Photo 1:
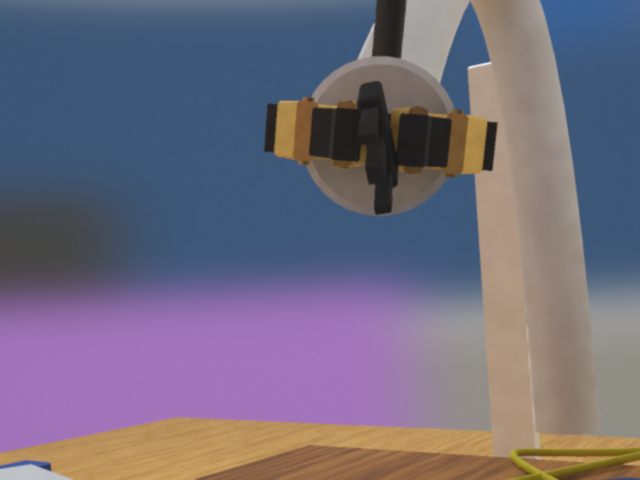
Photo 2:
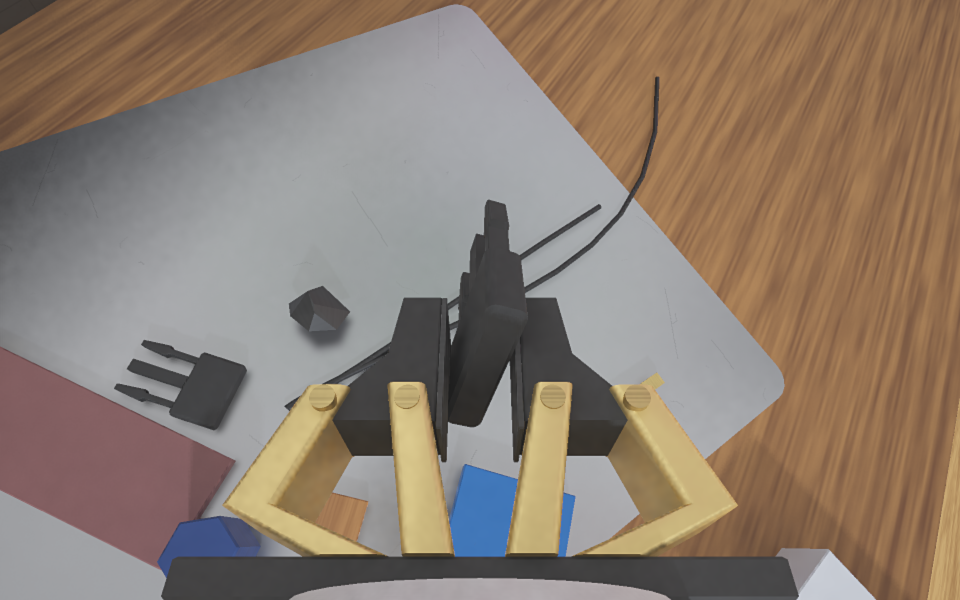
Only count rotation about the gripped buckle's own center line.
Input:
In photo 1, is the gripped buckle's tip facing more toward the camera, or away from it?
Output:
Toward
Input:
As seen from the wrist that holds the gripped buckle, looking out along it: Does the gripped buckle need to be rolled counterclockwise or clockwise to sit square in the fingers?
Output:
Counterclockwise
